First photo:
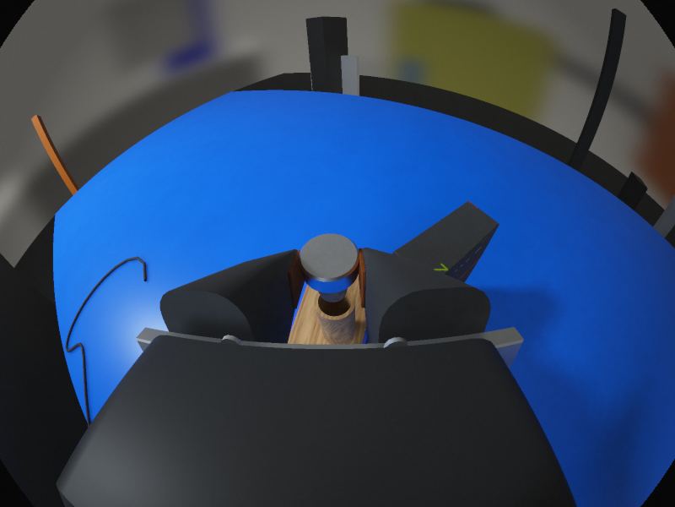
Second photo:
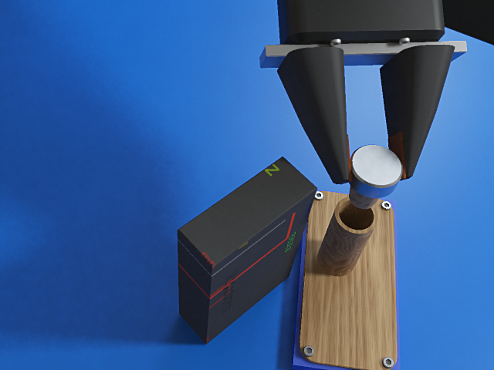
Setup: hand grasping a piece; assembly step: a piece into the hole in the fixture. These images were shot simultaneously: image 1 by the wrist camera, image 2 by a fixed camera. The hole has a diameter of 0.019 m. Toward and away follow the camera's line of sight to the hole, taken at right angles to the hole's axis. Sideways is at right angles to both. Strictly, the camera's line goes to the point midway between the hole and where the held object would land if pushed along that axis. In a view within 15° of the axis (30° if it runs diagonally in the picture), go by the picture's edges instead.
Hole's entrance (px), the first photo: [334, 300]
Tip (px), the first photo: [333, 290]
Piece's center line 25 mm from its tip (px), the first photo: [329, 260]
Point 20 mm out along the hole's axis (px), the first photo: [332, 282]
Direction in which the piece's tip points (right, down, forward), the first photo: [0.05, 0.62, 0.78]
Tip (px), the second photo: [362, 197]
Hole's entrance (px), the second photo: [356, 214]
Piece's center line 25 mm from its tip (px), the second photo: [374, 169]
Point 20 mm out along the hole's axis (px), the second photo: [365, 194]
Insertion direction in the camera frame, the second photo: [-0.08, 0.56, 0.83]
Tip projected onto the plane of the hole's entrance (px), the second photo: [355, 212]
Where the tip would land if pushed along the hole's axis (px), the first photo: [334, 303]

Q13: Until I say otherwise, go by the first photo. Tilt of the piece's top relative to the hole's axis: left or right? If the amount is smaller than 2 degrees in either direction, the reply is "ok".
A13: ok

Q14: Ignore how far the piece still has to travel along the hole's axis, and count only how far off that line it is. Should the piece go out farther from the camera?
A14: Yes

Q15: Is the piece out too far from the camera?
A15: No
